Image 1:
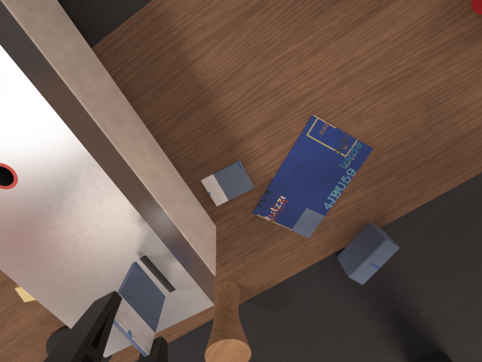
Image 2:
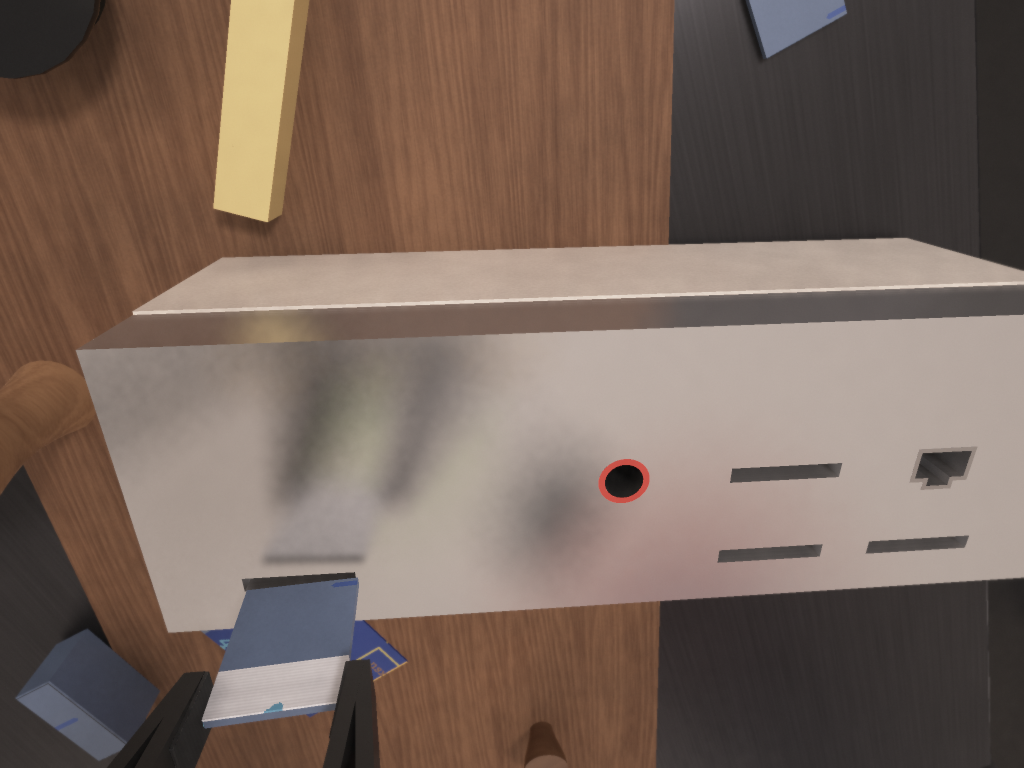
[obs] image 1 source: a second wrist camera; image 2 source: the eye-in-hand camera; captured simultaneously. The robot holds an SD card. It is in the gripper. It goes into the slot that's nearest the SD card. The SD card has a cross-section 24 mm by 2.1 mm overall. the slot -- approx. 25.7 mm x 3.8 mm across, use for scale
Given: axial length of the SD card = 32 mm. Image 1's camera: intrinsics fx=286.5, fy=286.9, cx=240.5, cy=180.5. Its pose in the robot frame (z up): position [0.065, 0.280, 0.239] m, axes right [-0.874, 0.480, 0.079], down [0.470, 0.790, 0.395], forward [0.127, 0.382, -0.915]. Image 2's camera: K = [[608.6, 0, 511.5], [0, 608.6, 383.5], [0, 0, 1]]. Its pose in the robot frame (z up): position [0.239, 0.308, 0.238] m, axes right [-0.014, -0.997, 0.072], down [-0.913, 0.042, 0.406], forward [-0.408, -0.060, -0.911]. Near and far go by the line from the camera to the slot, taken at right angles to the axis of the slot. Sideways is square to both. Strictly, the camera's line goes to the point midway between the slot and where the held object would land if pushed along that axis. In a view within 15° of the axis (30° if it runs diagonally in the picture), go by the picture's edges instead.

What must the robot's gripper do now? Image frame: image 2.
Swing the SD card's tail end 4° left, pivoting on its leading end. Shift the SD card 1 mm left and 3 mm to the far side. Then push it straight in.

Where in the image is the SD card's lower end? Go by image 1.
(149, 280)

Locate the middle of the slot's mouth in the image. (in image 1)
(158, 274)

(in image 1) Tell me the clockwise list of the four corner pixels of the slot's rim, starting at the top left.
(139, 258), (145, 255), (176, 289), (169, 292)

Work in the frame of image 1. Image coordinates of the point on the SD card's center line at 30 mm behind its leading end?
(129, 332)

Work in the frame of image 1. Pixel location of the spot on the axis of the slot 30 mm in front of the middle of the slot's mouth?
(144, 326)

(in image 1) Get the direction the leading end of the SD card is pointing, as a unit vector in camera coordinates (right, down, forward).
[-0.05, -0.33, 0.94]

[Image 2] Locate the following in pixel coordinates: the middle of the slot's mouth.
(299, 581)

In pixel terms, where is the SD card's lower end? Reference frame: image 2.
(303, 586)

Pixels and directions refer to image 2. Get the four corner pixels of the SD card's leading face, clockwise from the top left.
(247, 589), (358, 576), (359, 584), (248, 596)

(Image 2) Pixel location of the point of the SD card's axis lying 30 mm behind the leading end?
(276, 705)

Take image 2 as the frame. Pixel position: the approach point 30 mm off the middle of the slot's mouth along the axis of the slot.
(260, 694)

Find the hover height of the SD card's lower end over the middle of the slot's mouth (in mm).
4 mm

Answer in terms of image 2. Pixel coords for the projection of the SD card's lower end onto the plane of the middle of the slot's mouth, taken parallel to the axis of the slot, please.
(308, 573)

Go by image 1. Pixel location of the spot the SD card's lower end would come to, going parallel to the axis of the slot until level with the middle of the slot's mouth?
(151, 273)

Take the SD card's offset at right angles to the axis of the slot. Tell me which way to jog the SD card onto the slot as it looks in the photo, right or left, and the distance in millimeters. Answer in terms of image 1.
Right, 3 millimeters
